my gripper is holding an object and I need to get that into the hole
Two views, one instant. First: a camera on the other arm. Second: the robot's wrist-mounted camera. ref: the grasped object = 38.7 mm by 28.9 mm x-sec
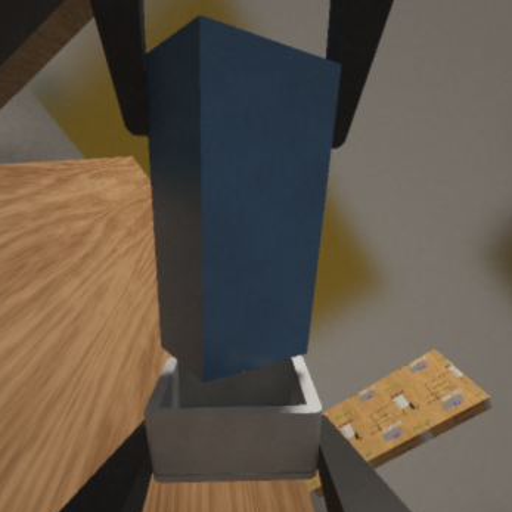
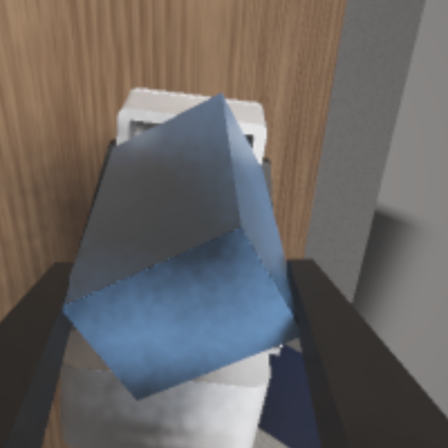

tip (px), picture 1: [233, 350]
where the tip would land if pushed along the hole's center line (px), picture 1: [234, 369]
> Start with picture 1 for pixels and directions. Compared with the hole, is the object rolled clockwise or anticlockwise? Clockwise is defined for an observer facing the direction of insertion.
anticlockwise
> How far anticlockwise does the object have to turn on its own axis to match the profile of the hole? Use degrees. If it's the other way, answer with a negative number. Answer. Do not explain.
-34
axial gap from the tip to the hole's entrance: 7.0 mm
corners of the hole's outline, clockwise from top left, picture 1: [177, 361], [292, 358], [307, 405], [158, 408]
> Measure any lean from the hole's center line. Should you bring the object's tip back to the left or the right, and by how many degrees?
The right, 3°
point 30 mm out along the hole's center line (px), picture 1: [231, 286]
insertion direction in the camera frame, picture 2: [0.04, -0.44, 0.90]
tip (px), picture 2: [188, 157]
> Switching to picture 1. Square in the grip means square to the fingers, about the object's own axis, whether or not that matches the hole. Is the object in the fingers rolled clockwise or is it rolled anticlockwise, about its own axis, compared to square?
anticlockwise
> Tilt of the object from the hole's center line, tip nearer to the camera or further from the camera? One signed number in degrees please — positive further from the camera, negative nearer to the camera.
1
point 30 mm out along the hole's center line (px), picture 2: [180, 214]
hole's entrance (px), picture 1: [234, 380]
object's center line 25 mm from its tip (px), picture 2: [187, 194]
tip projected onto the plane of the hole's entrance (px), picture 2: [189, 149]
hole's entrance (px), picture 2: [187, 170]
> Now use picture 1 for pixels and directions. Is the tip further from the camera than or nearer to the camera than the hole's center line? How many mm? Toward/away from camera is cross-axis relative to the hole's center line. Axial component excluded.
7.9 mm further
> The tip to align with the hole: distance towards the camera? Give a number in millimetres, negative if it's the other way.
7.9
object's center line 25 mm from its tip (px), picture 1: [236, 274]
